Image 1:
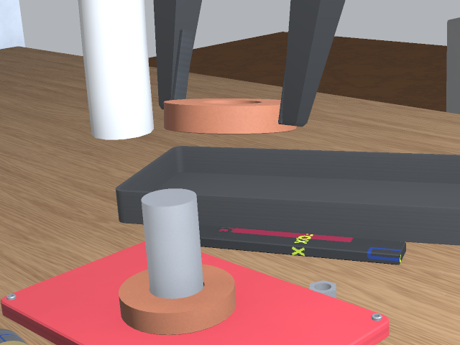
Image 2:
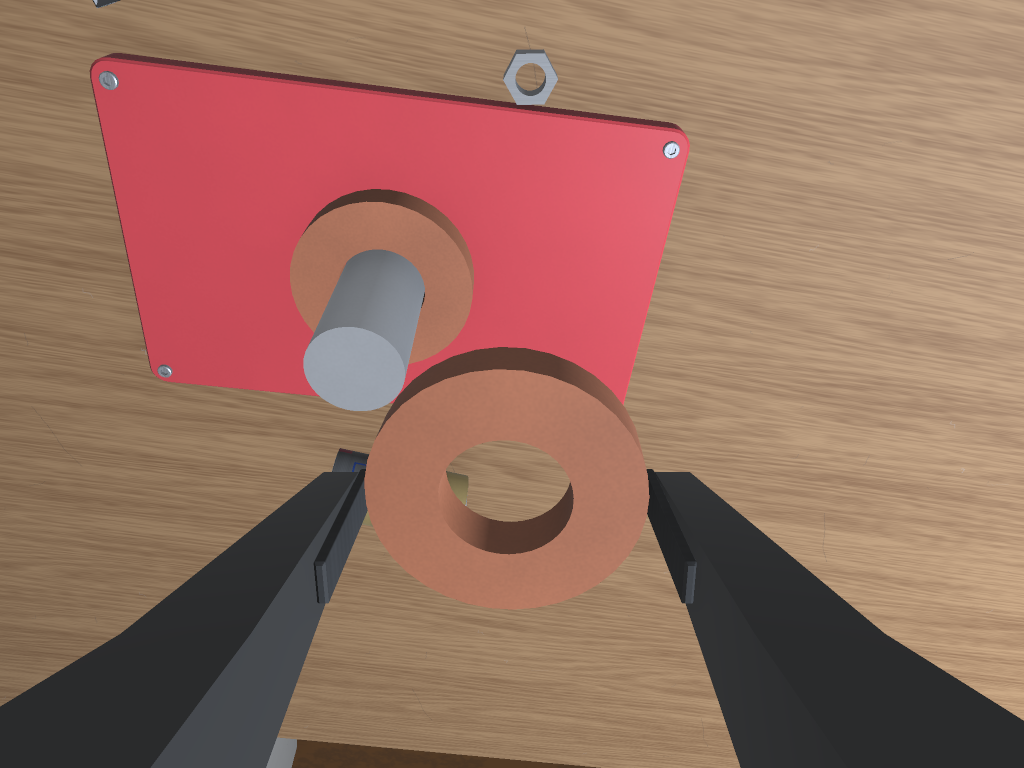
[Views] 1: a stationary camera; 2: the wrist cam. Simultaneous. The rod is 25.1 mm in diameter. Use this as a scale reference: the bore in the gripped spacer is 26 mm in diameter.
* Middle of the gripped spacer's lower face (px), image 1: (230, 128)
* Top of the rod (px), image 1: (168, 197)
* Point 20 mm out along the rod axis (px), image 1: (165, 154)
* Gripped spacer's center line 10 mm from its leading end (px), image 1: (230, 103)
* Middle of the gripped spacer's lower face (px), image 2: (508, 469)
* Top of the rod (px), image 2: (354, 370)
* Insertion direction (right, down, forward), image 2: [0.00, -0.57, 0.82]
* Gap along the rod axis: 36.5 mm
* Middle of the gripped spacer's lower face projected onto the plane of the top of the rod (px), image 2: (509, 371)
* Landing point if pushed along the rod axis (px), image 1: (235, 211)

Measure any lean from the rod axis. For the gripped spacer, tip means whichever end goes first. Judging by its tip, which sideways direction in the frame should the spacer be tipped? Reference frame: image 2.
Left

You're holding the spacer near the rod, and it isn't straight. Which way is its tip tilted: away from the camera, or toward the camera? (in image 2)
away

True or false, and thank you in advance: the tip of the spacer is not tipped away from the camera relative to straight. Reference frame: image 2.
False

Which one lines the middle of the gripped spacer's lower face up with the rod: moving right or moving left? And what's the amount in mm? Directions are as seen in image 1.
Left, 28.6 mm

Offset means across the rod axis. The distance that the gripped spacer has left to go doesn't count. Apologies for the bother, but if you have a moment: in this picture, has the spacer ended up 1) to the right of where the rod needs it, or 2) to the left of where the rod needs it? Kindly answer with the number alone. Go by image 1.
1

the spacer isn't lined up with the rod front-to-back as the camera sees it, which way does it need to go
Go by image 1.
back, away from the camera
